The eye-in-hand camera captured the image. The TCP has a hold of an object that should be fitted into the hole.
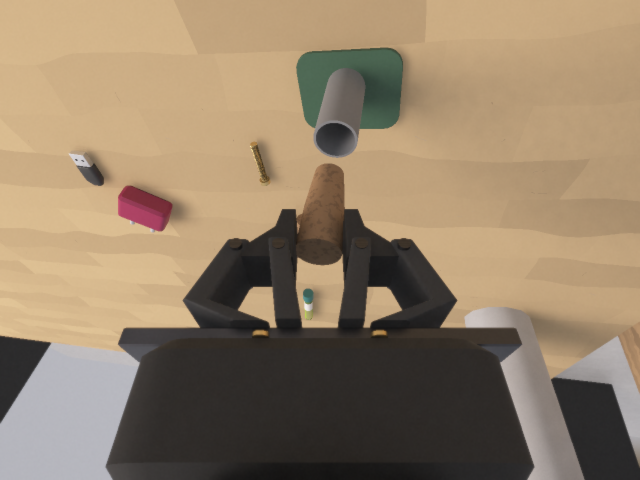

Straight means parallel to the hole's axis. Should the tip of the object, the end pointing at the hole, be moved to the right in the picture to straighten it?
Yes
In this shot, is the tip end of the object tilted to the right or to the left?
It's tilted to the left.
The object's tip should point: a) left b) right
b
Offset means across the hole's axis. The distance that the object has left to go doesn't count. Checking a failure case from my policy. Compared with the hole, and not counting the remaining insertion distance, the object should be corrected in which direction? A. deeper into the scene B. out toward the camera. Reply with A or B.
B
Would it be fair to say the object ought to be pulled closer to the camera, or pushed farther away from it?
pulled
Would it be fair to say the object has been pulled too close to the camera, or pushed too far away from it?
pushed
